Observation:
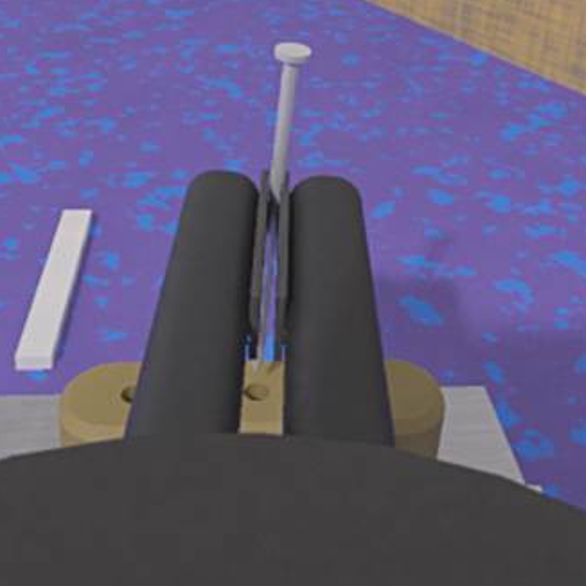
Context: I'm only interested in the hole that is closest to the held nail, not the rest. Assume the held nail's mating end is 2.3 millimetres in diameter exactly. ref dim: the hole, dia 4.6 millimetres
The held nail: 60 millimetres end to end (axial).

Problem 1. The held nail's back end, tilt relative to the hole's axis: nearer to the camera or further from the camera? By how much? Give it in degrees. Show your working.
Bottom at (255, 373)
50 mm back along its center line: (286, 111)
If it were straight, that would be at (269, 103)
The difference has a component of 6.3 px nearer to the camera
At about 2.63 px/mm, that's 6.3 / 2.63 = 2.4 mm
Its back end leans asin(2.4 / 50) = 3° that way, so its bottom points further from the camera
So: 3° nearer

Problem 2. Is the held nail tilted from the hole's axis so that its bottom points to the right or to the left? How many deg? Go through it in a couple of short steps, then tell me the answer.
Bottom at (255, 373)
50 mm back along its center line: (286, 111)
If it were straight, that would be at (269, 103)
The difference has a component of 17.0 px to the right
At about 6.83 px/mm, that's 17.0 / 6.83 = 2.5 mm
Its back end leans asin(2.5 / 50) = 3° that way, so its bottom points to the left
So: 3° left

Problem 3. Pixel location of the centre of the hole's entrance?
(256, 391)

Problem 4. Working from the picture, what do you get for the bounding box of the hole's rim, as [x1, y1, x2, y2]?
[243, 382, 270, 401]

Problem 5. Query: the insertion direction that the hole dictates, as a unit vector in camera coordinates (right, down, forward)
[-0.07, 0.91, 0.40]

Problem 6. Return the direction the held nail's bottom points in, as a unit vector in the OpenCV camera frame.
[-0.12, 0.89, 0.44]

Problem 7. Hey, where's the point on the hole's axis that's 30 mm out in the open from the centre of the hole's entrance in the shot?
(264, 243)

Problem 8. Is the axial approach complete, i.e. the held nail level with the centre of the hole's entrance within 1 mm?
no

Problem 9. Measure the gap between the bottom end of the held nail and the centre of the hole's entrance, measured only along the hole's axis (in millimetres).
3.9

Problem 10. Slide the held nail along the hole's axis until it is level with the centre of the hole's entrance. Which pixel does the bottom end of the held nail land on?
(254, 391)
